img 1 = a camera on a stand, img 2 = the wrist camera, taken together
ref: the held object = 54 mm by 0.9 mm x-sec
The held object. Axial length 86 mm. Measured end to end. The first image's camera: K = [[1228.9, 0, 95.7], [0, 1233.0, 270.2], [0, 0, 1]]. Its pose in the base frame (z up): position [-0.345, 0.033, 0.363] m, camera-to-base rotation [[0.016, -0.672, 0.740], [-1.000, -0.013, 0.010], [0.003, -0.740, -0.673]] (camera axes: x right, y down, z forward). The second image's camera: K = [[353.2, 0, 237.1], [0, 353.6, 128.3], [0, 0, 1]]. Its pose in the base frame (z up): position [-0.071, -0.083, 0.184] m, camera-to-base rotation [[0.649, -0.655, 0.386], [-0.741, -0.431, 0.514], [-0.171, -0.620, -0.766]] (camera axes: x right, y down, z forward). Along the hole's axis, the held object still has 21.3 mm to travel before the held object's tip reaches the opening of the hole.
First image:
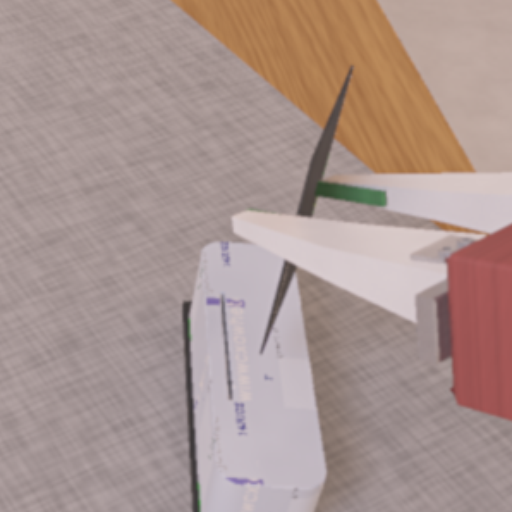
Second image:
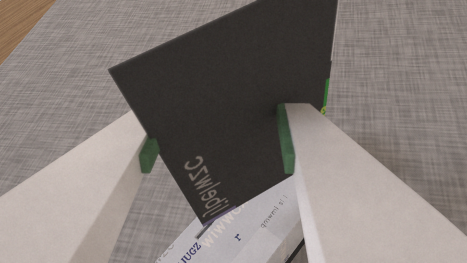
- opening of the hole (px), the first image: [226, 343]
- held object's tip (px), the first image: [281, 304]
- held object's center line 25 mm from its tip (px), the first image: [294, 253]
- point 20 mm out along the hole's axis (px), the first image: [235, 304]
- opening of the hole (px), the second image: [237, 192]
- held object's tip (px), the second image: [262, 191]
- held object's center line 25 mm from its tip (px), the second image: [257, 160]
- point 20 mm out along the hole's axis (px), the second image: [232, 172]
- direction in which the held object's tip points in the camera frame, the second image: [0.13, 0.56, 0.82]
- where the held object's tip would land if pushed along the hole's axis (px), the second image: [265, 212]
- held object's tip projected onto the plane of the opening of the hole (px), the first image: [270, 345]
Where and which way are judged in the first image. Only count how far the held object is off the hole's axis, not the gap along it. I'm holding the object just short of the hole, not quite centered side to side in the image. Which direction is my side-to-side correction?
Leftward.
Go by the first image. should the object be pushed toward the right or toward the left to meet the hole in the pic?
toward the left
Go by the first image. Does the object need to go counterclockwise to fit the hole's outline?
Yes
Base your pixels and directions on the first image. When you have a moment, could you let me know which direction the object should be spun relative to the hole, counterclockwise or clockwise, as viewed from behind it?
Counterclockwise
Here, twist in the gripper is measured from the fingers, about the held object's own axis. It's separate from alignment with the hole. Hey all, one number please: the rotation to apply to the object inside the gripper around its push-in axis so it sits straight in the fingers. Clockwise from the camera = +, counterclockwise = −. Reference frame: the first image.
30.0°
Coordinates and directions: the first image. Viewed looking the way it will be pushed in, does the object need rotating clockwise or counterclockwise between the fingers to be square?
clockwise
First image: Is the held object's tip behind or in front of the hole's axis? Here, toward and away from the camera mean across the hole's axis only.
behind
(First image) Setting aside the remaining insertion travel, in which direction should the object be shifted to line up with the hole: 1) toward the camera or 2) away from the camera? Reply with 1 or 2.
1
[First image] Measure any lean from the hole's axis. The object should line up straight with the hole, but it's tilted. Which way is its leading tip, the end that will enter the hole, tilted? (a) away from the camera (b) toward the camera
a
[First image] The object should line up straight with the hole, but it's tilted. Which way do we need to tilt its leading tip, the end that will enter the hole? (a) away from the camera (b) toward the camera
b
